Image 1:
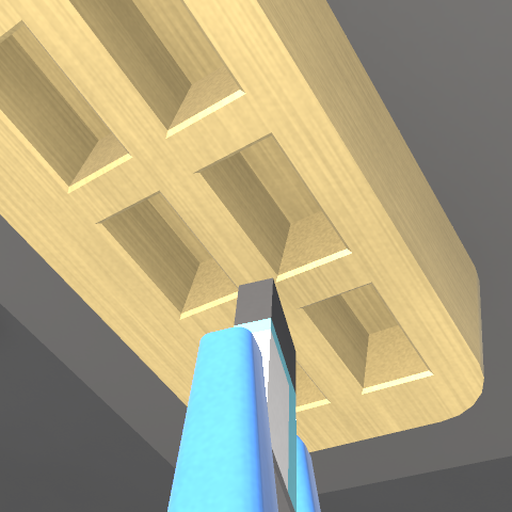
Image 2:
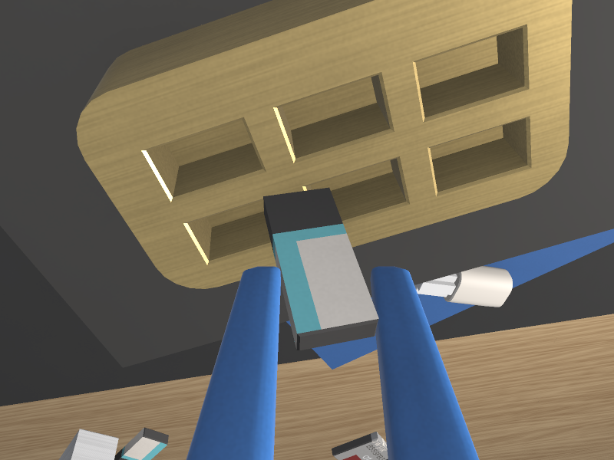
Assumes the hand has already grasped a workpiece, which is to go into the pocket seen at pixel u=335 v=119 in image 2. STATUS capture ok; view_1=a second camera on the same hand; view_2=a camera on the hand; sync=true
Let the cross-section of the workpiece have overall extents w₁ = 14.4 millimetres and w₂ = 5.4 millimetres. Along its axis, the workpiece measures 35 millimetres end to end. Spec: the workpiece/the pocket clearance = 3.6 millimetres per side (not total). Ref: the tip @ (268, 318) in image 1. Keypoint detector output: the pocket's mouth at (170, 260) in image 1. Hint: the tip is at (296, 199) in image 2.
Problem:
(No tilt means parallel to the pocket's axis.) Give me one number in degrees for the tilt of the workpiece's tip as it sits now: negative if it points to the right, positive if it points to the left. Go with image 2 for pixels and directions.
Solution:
+5.1°
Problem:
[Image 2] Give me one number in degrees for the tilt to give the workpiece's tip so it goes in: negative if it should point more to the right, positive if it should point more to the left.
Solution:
-5.1°
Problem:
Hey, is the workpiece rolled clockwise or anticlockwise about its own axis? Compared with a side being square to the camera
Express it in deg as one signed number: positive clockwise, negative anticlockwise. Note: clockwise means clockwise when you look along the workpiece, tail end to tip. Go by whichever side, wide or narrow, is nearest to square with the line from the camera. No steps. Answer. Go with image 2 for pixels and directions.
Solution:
+12.9
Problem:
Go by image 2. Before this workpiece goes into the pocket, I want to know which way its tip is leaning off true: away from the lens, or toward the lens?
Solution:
Toward the lens
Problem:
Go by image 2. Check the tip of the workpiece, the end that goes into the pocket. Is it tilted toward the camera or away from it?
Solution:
Toward the camera
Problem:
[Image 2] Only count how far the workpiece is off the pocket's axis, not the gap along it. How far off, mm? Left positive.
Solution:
12.0 mm
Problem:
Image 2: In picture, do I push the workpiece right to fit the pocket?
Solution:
Yes
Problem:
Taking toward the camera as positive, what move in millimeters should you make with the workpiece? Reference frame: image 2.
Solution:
13.2 mm
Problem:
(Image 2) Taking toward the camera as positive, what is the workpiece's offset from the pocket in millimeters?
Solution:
-13.2 mm
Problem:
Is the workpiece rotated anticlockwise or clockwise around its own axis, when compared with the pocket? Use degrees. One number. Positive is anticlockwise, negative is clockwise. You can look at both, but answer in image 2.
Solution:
-16.7
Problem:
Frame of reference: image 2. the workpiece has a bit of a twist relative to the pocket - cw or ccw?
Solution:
cw
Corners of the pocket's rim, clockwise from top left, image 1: (99, 225), (158, 195), (238, 293), (180, 316)
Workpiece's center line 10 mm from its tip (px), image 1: (266, 356)
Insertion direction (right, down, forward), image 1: [0.20, -0.70, 0.69]
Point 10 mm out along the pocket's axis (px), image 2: (342, 141)
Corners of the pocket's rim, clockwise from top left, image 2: (277, 109), (379, 75), (390, 130), (295, 160)
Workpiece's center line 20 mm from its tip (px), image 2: (317, 270)
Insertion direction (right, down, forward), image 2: [-0.10, -0.60, 0.79]
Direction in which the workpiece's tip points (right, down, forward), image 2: [-0.22, -0.72, 0.66]
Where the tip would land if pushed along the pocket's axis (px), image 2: (293, 184)
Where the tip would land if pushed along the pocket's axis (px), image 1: (274, 291)
